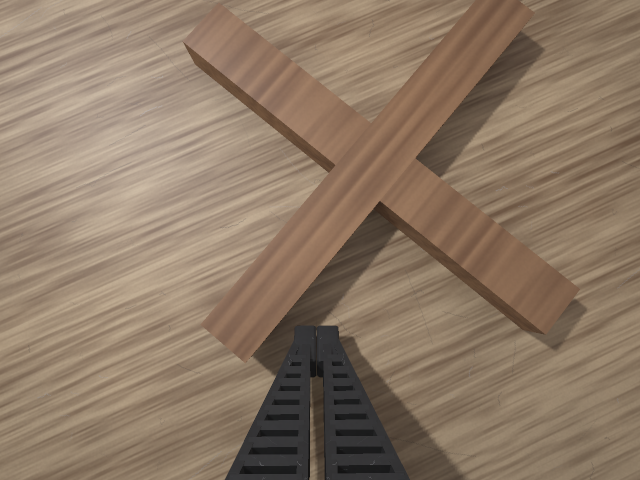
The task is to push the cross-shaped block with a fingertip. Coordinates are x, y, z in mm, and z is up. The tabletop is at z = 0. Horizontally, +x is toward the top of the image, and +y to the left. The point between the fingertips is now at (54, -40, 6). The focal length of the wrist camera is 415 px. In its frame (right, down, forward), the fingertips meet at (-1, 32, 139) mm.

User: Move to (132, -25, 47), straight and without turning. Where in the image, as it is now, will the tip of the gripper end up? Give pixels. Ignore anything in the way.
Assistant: (260, 47)

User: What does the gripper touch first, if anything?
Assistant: The cross-shaped block

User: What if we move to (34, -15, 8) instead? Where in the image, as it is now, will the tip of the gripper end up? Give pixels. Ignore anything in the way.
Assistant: (240, 398)

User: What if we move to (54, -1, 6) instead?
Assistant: (201, 334)

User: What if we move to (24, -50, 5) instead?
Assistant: (346, 427)

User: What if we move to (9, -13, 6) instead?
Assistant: (234, 476)
